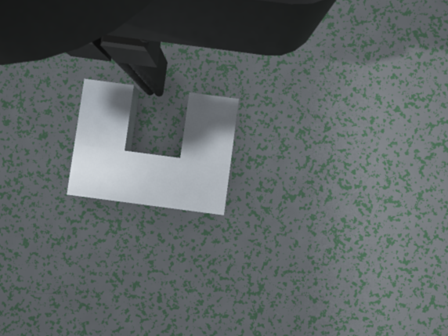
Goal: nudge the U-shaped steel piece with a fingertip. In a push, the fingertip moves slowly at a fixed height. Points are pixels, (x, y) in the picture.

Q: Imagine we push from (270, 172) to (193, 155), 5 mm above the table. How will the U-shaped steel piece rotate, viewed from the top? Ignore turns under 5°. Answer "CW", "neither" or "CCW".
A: neither
